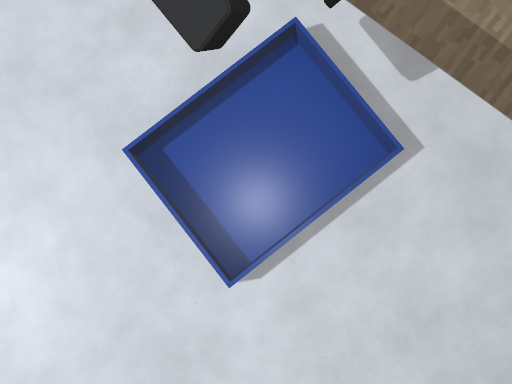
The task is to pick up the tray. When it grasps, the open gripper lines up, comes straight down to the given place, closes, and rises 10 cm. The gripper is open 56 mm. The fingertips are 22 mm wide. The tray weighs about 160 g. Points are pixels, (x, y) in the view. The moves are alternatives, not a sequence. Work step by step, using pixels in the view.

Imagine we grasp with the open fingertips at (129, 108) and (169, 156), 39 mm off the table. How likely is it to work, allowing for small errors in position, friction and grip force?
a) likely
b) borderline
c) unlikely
Way in: clear.
Between the pads: nothing. They close 5 mm short of it.
Answer: c

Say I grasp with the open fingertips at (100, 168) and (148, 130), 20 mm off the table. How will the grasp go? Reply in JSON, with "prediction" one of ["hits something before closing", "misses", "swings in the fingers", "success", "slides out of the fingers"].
Way in: a finger hits the tray at (157, 127).
Answer: {"prediction": "hits something before closing"}
